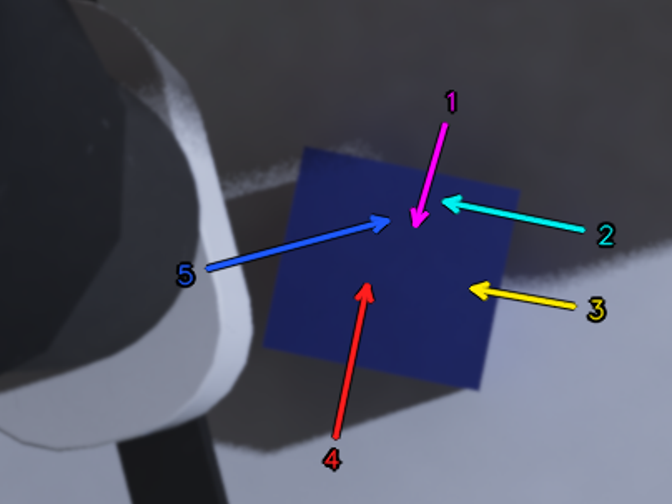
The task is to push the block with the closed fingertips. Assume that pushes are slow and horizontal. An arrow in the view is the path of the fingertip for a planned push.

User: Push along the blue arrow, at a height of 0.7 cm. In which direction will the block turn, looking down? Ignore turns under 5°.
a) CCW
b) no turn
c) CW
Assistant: c
